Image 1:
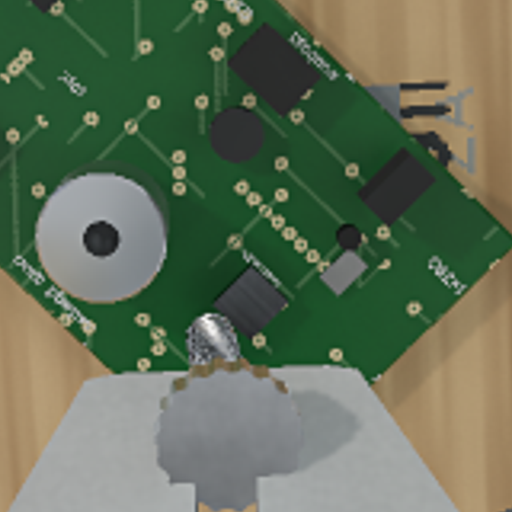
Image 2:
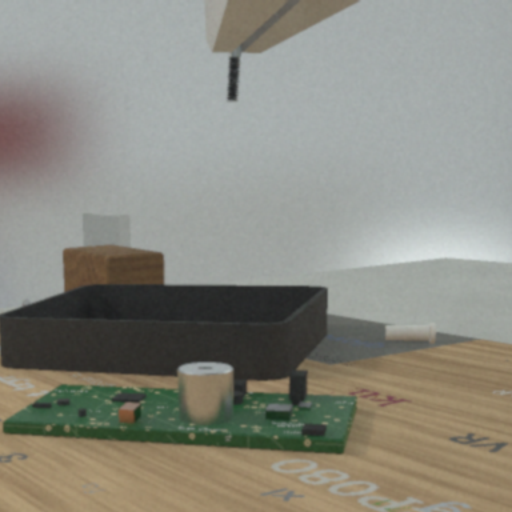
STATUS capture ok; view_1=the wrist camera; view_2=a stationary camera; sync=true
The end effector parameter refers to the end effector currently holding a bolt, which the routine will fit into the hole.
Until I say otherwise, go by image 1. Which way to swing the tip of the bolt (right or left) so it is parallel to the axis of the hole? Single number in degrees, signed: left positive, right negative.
-3

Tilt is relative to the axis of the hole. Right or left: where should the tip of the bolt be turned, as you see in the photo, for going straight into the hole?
right

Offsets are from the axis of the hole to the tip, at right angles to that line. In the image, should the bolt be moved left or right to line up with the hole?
Left

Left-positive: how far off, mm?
-14 mm

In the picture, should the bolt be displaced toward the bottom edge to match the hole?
Yes

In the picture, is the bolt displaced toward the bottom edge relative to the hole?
No

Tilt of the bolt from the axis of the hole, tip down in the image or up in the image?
up
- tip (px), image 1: (210, 337)
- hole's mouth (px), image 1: (101, 239)
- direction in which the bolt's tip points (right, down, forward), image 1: [-0.04, -0.19, 0.98]
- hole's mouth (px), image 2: (205, 367)
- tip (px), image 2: (232, 101)
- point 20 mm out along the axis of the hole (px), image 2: (204, 306)
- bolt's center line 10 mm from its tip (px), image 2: (234, 67)
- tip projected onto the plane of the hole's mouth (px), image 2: (232, 359)
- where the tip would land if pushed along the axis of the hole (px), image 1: (208, 194)

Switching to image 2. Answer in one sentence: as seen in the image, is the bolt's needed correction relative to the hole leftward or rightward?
Its needed correction is leftward.

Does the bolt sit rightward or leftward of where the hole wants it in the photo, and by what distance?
Rightward, 9 mm
